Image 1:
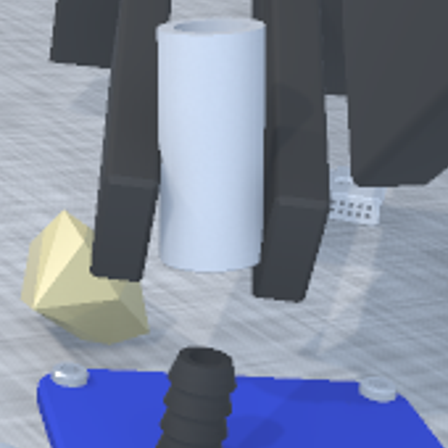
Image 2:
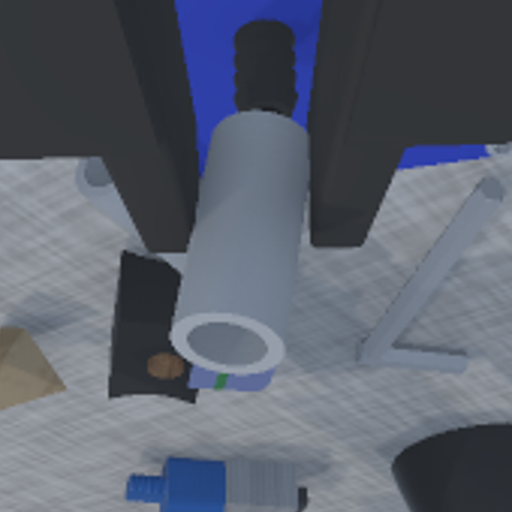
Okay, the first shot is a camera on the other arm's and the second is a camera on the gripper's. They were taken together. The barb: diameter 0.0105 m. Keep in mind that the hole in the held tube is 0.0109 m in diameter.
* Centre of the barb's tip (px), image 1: (205, 357)
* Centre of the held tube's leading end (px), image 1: (211, 258)
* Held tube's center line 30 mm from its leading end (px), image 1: (211, 63)
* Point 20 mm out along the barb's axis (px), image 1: (226, 233)
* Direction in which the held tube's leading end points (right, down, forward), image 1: [0.06, 0.95, 0.32]
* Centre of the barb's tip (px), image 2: (266, 117)
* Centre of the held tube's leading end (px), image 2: (262, 145)
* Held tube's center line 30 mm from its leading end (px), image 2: (233, 311)
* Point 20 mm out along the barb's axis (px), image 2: (268, 219)
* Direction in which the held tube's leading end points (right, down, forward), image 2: [0.16, -0.84, 0.52]
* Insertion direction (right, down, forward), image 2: [0.01, -0.88, 0.48]
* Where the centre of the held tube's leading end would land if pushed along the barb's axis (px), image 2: (260, 80)
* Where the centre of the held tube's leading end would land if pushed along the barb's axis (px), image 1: (198, 334)

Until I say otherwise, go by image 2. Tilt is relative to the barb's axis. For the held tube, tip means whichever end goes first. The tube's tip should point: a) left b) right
a

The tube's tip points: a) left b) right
b

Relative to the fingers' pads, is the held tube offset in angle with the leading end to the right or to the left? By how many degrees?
Right, 9 deg

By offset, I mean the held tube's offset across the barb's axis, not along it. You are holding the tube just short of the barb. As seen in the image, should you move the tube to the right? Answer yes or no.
Yes

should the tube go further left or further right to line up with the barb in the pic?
further right

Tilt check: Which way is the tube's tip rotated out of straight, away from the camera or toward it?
The tip is rotated 4° away from the camera.

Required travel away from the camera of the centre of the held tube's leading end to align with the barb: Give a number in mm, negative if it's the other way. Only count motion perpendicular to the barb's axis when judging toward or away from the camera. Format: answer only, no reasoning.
+9
